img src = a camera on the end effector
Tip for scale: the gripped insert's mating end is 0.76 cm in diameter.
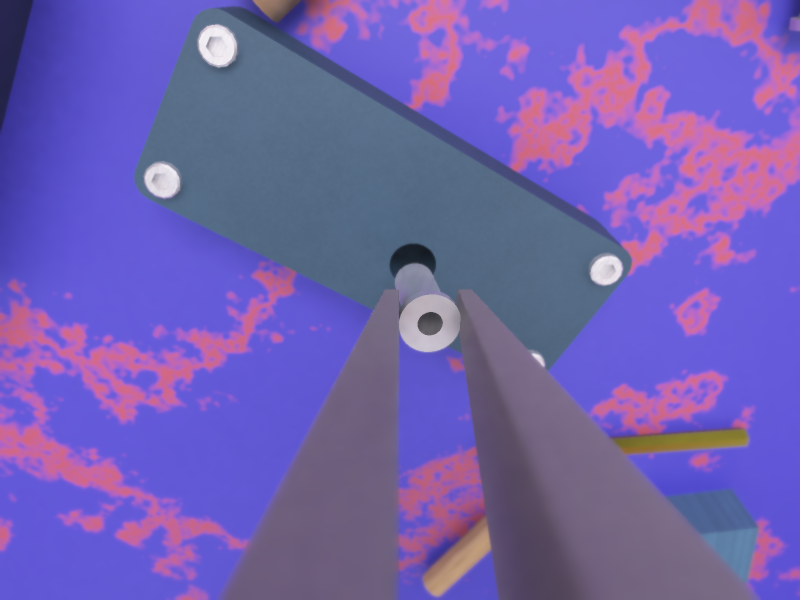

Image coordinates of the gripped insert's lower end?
[414, 282]
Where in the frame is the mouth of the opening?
[412, 265]
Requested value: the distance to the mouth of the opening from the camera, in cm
12.5 cm
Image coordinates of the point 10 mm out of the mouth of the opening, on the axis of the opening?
[415, 285]
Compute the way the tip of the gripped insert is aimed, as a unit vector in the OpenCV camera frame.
[-0.11, -0.37, 0.92]
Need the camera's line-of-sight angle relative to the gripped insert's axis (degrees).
22°
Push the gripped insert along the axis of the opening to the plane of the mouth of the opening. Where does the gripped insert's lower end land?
[411, 260]
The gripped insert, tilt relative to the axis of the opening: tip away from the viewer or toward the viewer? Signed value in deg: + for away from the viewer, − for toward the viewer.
5
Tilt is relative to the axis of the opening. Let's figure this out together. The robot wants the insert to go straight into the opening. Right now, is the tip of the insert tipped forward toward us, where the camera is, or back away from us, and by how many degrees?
Back away from us, 5 degrees.
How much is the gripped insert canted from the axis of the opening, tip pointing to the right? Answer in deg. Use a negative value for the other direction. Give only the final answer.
-5
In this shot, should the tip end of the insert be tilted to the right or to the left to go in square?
It should be tilted to the right.
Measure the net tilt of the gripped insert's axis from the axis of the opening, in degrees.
7°
